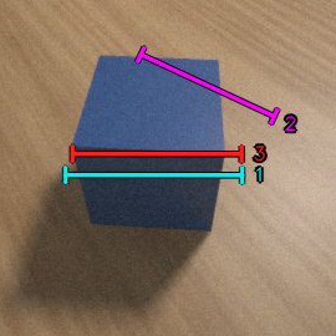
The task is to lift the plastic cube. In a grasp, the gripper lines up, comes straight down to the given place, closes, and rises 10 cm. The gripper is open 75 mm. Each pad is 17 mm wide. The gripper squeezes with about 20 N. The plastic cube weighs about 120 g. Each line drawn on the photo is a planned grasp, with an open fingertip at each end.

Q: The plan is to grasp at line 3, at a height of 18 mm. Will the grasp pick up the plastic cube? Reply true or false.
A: true
